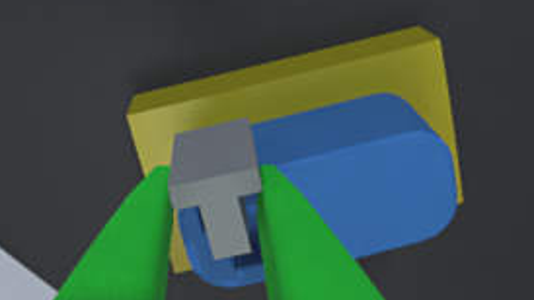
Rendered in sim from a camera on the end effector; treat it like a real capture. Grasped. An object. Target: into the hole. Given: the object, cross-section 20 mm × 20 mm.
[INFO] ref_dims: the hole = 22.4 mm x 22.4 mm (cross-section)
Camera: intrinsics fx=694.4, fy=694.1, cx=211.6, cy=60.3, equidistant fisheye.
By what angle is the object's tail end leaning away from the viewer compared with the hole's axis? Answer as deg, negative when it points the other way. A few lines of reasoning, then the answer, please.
Tip at [220, 159]
30 mm back along its center line: [222, 207]
If it were straight, that would be at [222, 207]
The difference has a component of 0.0 px away from the viewer
At about 3.94 px/mm, that's 0.0 / 3.94 = 0.0 mm
Its tail end leans asin(0.0 / 30) = 0° that way
So: 0
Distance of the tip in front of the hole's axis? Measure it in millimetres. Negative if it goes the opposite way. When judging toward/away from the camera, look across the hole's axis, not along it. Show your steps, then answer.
Tip at [220, 159], hole at [244, 232]
Gap along the axis ≈ 0.2 mm
Pushed straight in, it lands at [220, 159]
Its miss has a component of 74.8 px toward the viewer
Scale that way ≈ 3.3 px/mm
Offset = 74.8 / 3.3 = 22.7 mm
So: 22.7
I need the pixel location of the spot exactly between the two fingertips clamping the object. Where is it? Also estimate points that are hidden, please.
[214, 193]
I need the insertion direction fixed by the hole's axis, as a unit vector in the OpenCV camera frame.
[0.00, -0.23, 0.97]
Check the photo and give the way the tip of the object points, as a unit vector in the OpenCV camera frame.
[0.00, -0.23, 0.97]
